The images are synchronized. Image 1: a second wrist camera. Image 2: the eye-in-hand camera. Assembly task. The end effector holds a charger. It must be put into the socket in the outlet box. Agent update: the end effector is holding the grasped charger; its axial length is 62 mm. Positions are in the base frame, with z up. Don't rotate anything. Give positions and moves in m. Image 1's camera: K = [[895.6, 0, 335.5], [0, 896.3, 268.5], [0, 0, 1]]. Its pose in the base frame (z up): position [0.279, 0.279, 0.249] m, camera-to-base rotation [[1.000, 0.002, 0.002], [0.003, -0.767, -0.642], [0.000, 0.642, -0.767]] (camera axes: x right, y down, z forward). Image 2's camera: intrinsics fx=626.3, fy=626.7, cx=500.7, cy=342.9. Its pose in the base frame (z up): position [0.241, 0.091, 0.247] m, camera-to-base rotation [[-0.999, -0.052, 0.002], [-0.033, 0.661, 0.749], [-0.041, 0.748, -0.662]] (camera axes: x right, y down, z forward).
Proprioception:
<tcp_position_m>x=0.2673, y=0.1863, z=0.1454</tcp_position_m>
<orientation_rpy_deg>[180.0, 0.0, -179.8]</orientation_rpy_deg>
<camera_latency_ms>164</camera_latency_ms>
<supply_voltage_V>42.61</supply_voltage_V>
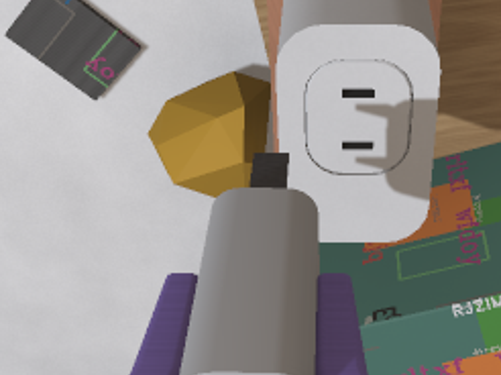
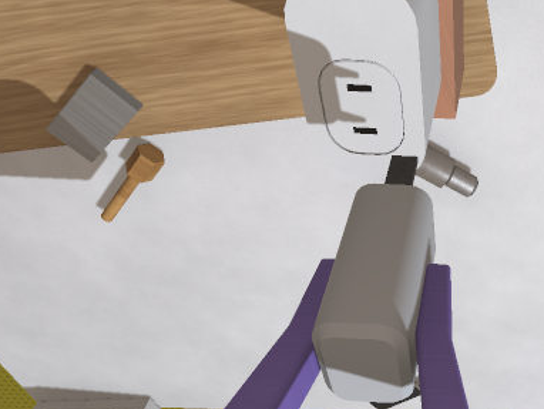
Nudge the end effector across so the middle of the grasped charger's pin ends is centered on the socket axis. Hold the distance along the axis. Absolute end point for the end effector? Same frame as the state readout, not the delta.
x=0.2837, y=0.1835, z=0.1454

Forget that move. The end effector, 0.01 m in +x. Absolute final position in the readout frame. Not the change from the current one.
x=0.2773, y=0.1863, z=0.1454
